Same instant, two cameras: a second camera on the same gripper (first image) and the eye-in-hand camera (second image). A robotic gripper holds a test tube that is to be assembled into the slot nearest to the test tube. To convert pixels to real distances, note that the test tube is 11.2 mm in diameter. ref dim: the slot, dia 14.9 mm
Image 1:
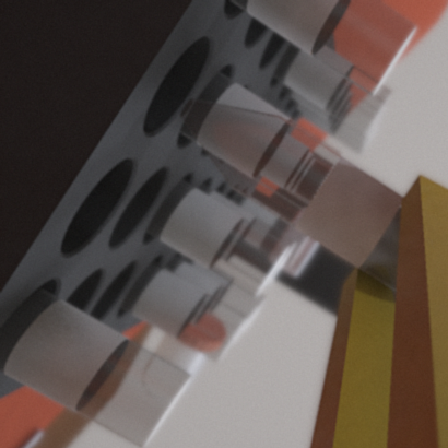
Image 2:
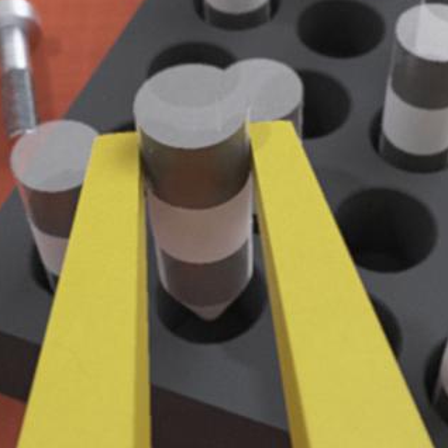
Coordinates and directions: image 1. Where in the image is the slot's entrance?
(179, 86)
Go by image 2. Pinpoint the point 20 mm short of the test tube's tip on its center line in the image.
(201, 218)
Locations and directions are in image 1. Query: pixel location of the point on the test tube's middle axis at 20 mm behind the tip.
(323, 195)
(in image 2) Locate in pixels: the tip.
(209, 310)
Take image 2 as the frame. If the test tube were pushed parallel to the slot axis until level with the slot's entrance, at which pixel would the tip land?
(210, 322)
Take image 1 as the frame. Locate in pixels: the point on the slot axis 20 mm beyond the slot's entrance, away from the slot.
(311, 172)
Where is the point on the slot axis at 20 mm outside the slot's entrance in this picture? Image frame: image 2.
(201, 205)
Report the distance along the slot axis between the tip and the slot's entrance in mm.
3 mm
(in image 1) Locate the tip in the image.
(186, 107)
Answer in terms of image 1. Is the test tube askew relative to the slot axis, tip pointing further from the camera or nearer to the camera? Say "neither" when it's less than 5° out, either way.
neither
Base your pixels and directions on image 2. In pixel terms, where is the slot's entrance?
(209, 293)
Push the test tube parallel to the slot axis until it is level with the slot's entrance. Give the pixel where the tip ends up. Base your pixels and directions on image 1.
(164, 93)
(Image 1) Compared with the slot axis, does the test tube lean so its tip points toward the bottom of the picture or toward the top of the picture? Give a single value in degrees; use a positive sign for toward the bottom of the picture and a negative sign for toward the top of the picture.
0
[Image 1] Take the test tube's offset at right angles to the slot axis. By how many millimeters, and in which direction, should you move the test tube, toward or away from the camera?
4 mm away from the camera
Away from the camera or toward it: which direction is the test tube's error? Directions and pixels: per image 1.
Toward the camera.
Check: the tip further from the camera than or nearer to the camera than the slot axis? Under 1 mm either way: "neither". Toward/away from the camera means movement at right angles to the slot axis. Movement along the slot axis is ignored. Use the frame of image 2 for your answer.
Nearer
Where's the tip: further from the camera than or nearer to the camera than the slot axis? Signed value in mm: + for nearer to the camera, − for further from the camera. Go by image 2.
4
